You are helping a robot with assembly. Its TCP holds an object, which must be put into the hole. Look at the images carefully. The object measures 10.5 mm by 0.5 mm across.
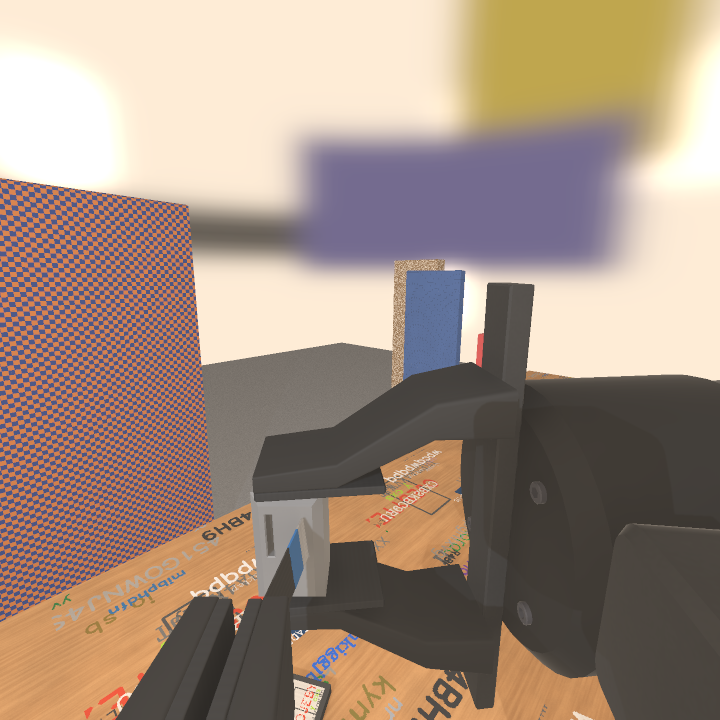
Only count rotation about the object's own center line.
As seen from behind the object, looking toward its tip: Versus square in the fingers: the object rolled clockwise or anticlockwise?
Anticlockwise
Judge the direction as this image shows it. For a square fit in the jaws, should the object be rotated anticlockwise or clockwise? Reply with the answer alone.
Clockwise
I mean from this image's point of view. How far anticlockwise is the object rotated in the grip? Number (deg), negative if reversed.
5.1
